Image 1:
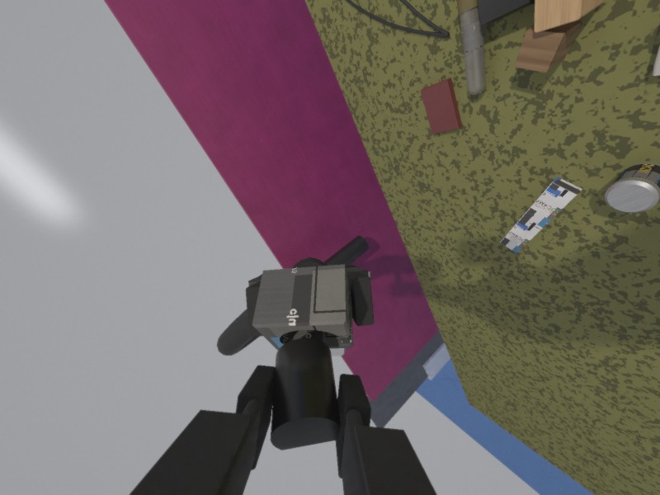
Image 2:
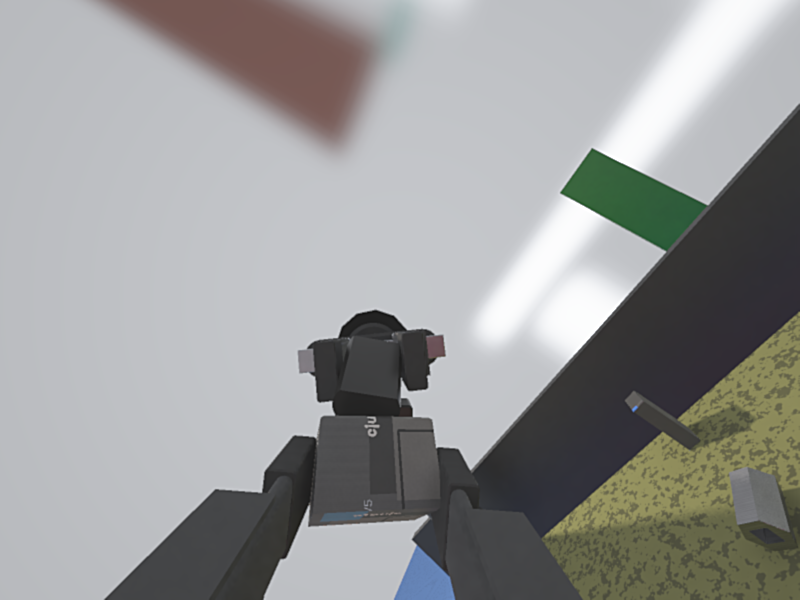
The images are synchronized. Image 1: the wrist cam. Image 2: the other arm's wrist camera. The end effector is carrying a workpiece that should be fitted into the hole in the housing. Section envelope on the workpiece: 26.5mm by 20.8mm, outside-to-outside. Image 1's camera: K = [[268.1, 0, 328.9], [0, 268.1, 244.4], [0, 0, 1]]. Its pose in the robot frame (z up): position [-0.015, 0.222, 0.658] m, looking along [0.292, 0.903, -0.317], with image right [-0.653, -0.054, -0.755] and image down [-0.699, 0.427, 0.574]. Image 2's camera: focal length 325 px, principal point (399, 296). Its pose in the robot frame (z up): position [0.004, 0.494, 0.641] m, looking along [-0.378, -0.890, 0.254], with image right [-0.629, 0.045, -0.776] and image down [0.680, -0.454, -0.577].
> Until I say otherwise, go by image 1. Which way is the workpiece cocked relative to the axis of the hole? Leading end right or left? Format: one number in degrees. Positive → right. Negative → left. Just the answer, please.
-5.7
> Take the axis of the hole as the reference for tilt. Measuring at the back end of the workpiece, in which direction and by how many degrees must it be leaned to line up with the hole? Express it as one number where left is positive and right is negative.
+5.7°
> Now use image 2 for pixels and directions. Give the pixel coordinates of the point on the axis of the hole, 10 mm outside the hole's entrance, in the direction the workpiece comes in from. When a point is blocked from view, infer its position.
(374, 402)
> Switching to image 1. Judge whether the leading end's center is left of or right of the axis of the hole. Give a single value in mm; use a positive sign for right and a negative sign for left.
-3.0
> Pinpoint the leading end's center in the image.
(303, 356)
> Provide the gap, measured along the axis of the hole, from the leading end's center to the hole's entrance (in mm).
5.6 mm
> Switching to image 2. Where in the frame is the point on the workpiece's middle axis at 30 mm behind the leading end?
(373, 357)
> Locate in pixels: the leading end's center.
(366, 408)
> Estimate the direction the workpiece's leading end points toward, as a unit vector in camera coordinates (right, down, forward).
[-0.03, 0.49, -0.87]
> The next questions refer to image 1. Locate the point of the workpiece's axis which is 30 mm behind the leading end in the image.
(306, 424)
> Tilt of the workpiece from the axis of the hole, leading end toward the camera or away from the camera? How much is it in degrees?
Away, 21.0 deg
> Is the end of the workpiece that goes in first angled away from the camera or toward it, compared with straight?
away
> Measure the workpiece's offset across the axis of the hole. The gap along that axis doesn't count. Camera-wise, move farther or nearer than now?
Nearer
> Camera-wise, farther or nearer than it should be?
Farther
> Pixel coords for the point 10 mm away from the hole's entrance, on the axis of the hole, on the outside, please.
(309, 363)
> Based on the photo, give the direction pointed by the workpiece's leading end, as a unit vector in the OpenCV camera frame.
[-0.11, -0.52, 0.85]
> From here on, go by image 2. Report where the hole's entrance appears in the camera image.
(375, 427)
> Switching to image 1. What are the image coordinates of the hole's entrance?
(311, 341)
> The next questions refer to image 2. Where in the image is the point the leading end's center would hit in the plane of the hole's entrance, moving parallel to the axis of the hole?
(366, 423)
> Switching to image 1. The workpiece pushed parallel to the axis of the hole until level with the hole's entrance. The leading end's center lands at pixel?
(304, 344)
